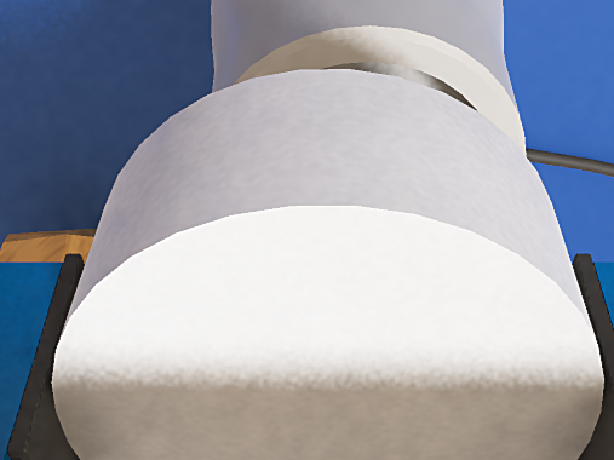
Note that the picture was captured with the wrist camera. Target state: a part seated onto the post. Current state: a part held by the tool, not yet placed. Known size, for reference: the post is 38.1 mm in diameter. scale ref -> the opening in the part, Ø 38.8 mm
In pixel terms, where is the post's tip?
(362, 184)
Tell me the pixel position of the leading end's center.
(328, 281)
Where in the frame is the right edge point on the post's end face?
(518, 180)
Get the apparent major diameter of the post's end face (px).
313
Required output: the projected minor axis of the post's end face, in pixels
253
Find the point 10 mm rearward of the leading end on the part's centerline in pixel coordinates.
(328, 357)
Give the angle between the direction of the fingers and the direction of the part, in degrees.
5
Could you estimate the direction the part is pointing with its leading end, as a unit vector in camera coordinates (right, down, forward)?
[0.01, -0.73, 0.68]
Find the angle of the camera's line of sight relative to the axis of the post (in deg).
38
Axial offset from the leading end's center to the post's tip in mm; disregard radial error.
21 mm
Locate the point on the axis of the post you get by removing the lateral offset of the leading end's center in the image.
(368, 317)
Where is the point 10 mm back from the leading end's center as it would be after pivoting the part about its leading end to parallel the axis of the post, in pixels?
(328, 363)
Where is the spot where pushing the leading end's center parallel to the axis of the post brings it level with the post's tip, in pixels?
(328, 148)
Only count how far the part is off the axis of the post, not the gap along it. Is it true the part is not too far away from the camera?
Yes
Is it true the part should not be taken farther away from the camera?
No
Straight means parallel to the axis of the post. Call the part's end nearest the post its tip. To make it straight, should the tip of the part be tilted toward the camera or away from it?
The tip should be tilted 4° toward the camera.
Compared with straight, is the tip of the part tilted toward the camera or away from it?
The tip is tilted 4° away from the camera.
